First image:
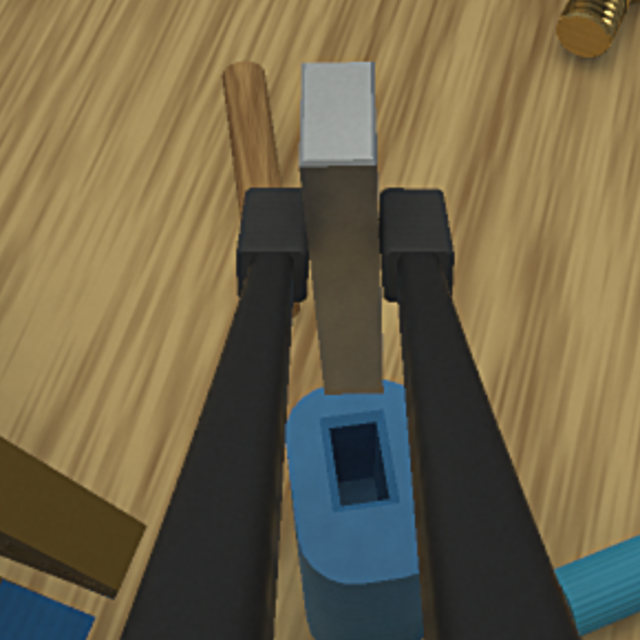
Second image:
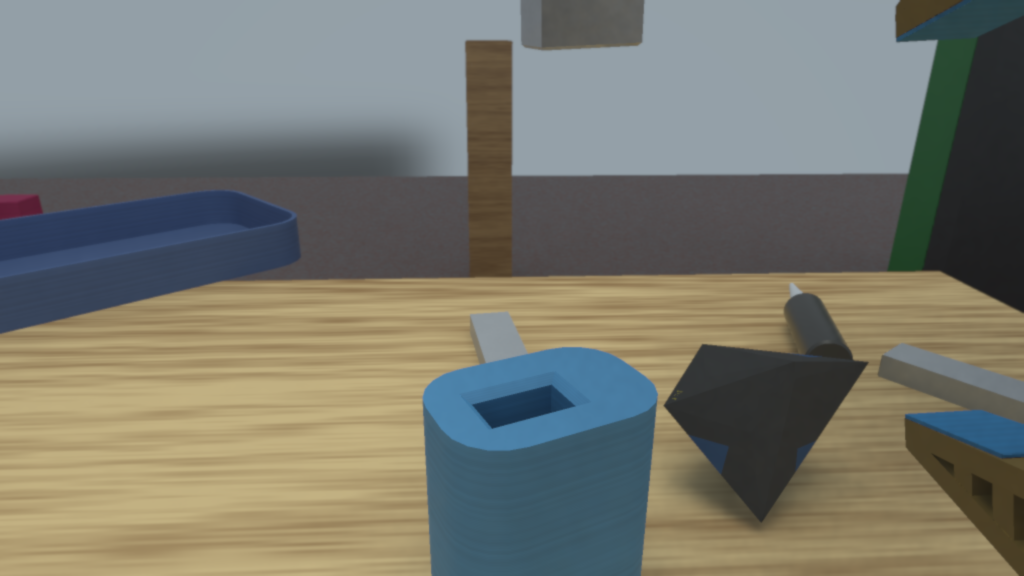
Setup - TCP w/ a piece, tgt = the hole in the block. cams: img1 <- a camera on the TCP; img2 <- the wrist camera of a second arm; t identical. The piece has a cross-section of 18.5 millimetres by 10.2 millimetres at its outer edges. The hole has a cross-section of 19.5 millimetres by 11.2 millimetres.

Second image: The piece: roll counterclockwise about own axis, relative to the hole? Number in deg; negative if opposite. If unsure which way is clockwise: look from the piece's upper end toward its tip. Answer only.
-8
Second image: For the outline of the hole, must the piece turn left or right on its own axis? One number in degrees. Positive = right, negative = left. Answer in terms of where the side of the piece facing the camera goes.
8
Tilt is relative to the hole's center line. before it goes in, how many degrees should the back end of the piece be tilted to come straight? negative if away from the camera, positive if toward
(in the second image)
-3°
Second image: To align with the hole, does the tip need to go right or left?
left
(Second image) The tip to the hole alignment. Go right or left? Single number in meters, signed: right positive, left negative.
-0.0090
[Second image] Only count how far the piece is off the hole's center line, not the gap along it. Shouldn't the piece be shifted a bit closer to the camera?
Yes
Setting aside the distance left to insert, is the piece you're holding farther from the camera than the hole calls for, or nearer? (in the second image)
Farther
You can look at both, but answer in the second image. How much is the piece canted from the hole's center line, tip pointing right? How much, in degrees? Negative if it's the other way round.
2
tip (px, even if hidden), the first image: [353, 349]
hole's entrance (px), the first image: [358, 459]
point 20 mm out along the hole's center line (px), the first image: [359, 422]
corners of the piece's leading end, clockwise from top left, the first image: [328, 308], [378, 307], [380, 392], [327, 393]
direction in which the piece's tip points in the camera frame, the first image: [0.01, 0.56, 0.83]
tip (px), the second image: [580, 46]
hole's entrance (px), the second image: [524, 398]
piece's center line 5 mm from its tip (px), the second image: [581, 15]
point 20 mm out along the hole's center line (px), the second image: [525, 310]
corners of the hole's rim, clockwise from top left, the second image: [471, 396], [551, 376], [578, 399], [493, 422]
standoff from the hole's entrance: 0.0694 m
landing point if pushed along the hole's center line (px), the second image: [567, 394]
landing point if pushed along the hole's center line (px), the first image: [353, 497]
